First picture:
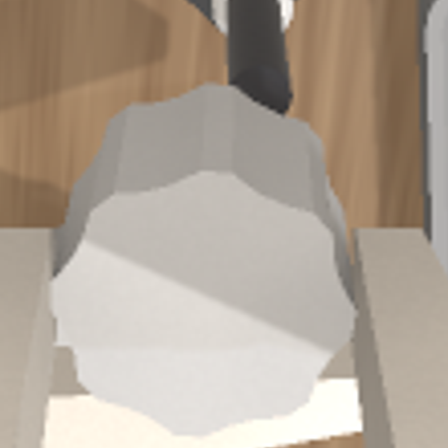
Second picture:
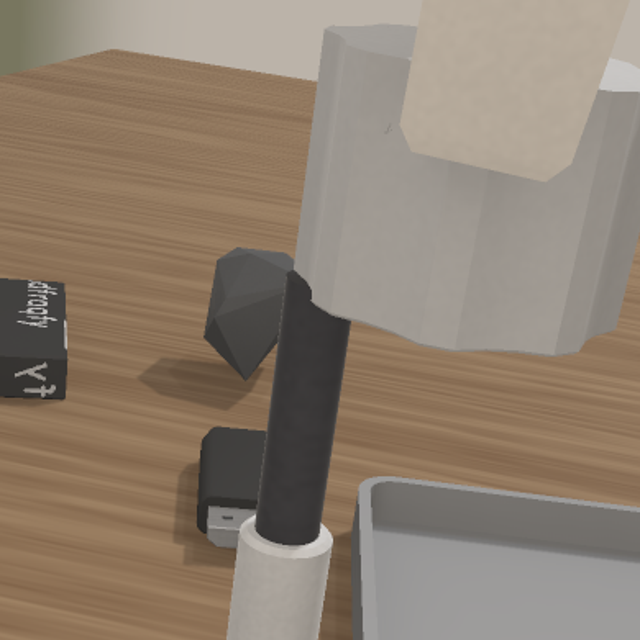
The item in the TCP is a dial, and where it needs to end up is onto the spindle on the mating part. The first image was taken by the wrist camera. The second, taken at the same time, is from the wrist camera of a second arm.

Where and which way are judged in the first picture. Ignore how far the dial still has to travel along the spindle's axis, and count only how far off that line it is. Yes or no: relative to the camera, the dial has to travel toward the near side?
Yes

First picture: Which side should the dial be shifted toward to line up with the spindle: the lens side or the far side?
the lens side

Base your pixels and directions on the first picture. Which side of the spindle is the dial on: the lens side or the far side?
the far side

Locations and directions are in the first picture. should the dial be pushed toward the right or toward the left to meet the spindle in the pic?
toward the right

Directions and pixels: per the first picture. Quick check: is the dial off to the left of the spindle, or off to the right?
It's off to the left.

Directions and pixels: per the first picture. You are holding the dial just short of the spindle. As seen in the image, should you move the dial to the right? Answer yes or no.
Yes
